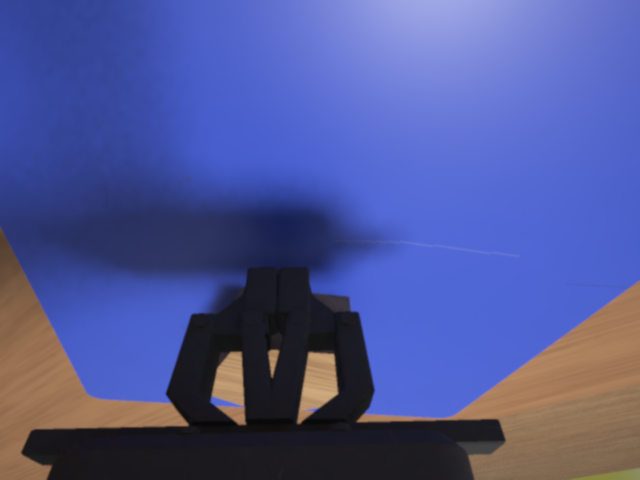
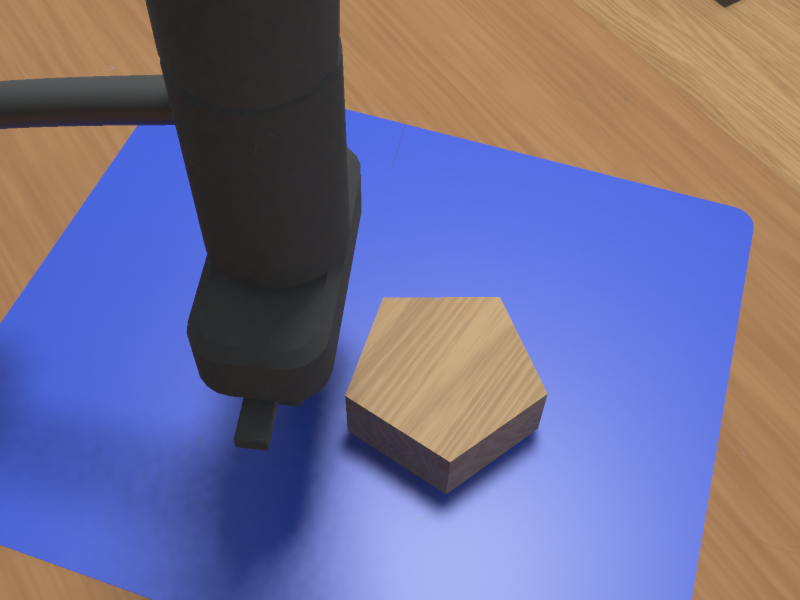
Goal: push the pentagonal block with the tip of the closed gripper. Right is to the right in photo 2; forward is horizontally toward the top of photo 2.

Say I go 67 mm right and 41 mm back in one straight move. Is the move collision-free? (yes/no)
no
